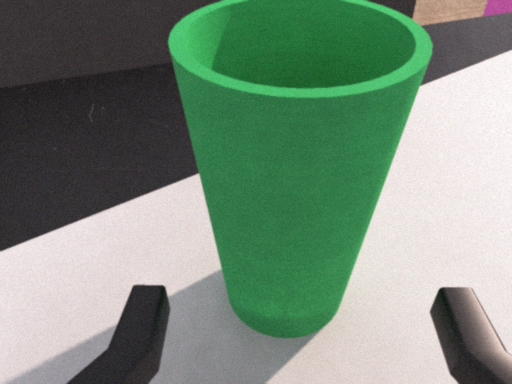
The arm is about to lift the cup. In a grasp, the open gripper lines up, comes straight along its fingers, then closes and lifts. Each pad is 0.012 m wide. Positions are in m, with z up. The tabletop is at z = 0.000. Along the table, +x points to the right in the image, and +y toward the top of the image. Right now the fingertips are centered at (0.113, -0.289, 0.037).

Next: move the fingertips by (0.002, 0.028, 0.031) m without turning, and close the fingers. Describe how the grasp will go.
It's held firmly, and lifts cleanly.
